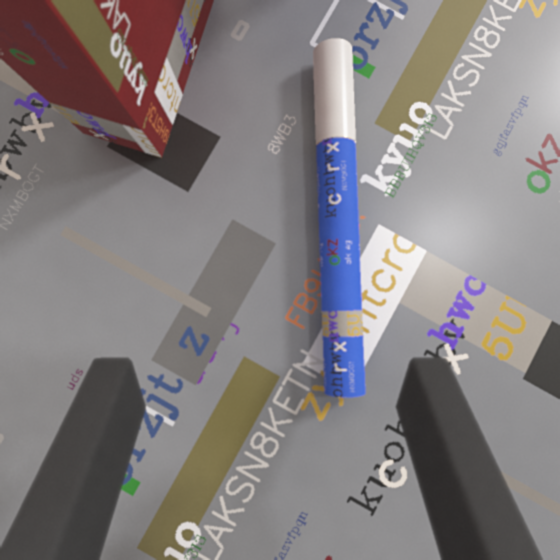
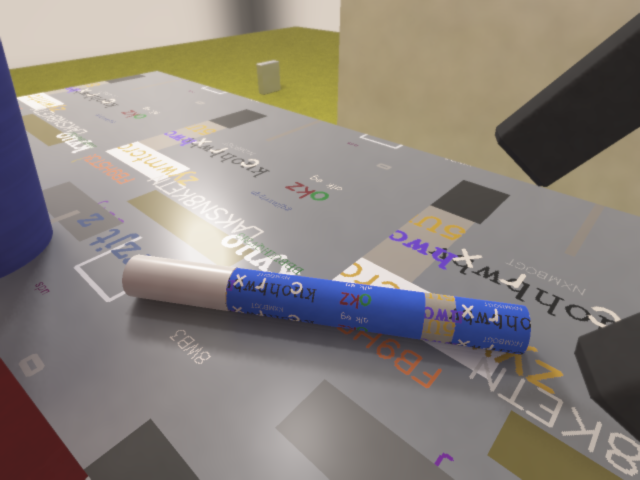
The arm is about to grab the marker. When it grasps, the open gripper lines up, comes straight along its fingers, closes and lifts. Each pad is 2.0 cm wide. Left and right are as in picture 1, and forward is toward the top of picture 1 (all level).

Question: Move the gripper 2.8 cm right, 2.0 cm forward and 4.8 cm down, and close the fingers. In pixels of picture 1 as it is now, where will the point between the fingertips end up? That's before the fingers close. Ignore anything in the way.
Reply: (343, 303)

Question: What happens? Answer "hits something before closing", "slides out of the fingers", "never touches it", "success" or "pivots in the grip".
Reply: success

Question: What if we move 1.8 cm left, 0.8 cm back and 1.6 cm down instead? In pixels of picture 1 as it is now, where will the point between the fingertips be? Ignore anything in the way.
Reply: (210, 397)

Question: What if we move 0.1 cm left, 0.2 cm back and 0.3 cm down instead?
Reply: (266, 386)

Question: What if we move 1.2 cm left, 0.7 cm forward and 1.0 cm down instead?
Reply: (229, 347)

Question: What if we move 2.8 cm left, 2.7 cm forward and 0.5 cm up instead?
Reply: (156, 273)

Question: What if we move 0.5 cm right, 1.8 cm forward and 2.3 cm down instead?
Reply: (289, 308)

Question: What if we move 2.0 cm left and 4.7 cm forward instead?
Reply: (195, 199)
